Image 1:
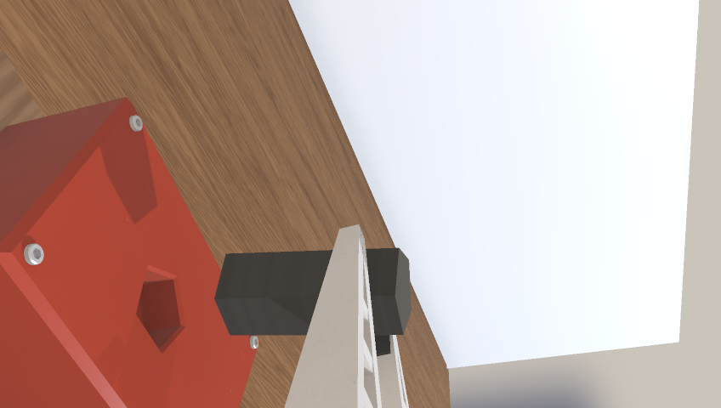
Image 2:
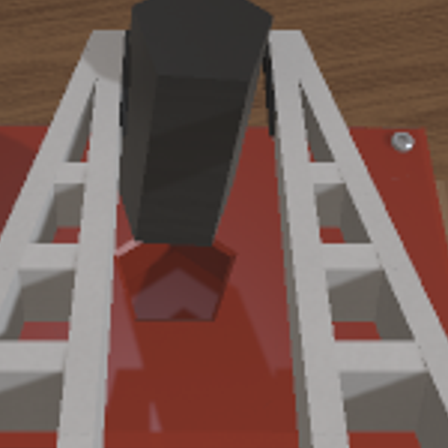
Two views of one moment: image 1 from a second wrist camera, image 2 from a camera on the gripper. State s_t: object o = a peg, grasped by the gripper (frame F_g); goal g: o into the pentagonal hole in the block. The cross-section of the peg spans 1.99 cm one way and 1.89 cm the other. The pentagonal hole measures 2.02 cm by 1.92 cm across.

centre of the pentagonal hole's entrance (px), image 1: [162, 306]
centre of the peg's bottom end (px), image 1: [233, 292]
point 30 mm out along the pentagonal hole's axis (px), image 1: [271, 290]
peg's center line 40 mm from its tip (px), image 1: [391, 289]
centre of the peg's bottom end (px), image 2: [173, 197]
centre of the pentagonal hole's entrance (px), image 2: [174, 270]
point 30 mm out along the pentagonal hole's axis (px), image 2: [173, 164]
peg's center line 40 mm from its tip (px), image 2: [201, 42]
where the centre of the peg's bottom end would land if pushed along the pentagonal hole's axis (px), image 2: [174, 264]
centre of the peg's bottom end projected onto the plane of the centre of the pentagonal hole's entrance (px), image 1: [164, 303]
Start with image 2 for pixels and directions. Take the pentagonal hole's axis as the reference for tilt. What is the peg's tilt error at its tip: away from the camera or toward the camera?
The tip is off by 4° away from the camera.
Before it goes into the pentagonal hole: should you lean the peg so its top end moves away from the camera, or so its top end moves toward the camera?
away
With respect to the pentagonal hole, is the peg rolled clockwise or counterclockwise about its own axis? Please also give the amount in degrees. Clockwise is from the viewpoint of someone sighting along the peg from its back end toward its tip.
0 degrees
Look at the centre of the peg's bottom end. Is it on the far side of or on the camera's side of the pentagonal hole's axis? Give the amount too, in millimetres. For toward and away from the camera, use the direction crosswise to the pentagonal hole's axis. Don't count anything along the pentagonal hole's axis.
far side, 1.3 mm
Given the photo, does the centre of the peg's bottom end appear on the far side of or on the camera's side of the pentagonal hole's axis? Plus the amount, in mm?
far side, 1.3 mm
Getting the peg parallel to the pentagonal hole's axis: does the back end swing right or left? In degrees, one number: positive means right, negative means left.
-6
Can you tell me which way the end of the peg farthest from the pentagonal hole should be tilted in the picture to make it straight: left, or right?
Left
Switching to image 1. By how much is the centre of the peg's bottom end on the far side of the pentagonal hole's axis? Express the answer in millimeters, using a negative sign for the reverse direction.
1.0
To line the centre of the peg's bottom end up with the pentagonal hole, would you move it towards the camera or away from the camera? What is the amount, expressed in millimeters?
towards, 1.0 mm
